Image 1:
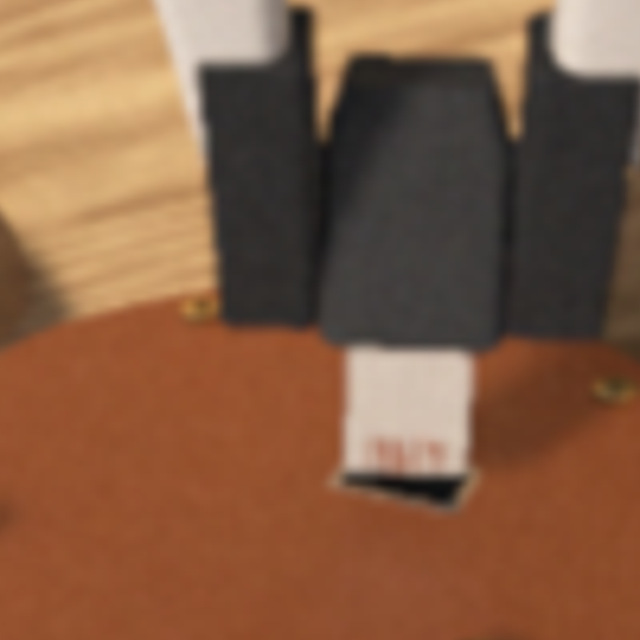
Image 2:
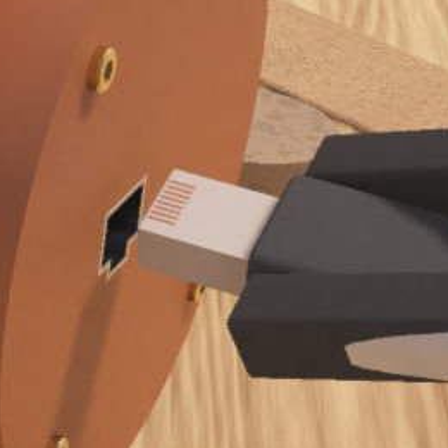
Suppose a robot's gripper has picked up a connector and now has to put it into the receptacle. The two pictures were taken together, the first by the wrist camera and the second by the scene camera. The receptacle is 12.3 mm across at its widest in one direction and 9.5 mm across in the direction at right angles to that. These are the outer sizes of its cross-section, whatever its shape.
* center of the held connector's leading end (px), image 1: [405, 456]
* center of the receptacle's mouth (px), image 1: [405, 478]
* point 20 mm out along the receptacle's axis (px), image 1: [413, 303]
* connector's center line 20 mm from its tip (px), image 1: [413, 274]
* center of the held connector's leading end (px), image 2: [154, 216]
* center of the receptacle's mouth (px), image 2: [122, 224]
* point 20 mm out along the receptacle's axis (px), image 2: [272, 268]
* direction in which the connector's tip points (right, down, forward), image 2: [-0.91, -0.27, 0.33]
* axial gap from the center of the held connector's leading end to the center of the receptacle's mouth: 0.43 cm
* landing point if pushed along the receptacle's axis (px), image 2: [122, 207]
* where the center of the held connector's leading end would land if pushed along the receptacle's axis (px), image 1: [403, 493]
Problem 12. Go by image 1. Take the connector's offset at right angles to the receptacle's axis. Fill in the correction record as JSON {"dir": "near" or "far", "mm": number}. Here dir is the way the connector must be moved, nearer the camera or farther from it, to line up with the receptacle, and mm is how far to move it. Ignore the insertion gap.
{"dir": "far", "mm": 2.9}
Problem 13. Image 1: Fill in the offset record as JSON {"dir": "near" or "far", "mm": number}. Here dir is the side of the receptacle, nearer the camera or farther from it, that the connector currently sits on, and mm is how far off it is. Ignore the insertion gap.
{"dir": "near", "mm": 2.9}
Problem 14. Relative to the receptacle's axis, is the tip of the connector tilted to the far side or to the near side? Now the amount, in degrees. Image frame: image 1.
0°
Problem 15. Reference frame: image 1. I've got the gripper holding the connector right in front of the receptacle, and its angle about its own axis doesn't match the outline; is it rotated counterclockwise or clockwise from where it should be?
It's rotated 18° counterclockwise from where it should be.
